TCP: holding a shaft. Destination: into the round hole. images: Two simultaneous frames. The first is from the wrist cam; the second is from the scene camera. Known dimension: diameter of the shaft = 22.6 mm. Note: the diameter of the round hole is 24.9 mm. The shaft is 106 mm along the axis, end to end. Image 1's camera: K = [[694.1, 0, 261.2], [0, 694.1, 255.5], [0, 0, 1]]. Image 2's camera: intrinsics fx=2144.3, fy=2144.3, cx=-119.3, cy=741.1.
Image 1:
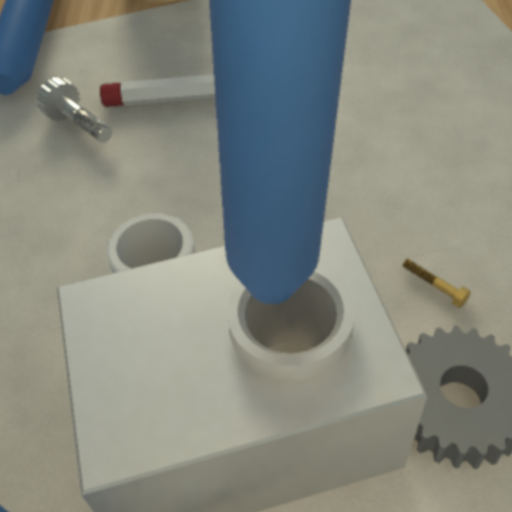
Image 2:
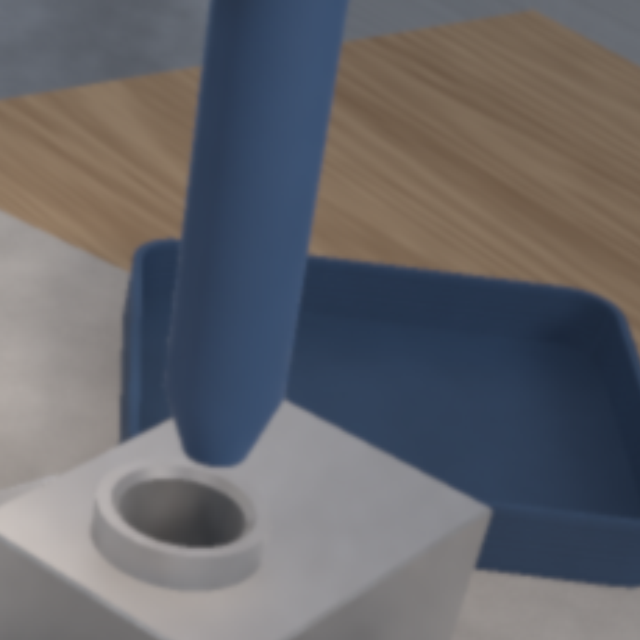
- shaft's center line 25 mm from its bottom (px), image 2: [231, 333]
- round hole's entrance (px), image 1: [290, 309]
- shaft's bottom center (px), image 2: [215, 450]
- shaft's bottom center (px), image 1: [271, 283]
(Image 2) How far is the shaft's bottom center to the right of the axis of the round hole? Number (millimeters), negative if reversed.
3.7
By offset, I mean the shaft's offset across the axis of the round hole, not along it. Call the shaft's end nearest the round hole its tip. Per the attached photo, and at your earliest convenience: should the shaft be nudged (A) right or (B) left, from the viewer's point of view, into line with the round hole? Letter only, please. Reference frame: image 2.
B
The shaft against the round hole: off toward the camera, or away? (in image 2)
away
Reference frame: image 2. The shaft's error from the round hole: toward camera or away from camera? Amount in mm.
Away from camera, 2.9 mm.
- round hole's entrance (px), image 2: [183, 505]
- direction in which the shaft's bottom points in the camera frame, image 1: [0.00, 0.59, 0.81]
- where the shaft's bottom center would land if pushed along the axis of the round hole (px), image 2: [204, 501]
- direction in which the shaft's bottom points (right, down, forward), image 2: [-0.02, 0.77, 0.64]
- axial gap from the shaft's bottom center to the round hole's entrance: 11.7 mm
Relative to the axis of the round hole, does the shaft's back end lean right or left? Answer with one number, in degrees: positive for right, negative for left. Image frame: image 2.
-4
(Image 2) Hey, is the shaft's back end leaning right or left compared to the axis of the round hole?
left
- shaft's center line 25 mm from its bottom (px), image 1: [273, 221]
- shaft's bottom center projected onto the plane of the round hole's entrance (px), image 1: [273, 308]
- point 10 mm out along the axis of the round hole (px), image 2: [192, 462]
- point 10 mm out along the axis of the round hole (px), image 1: [290, 287]
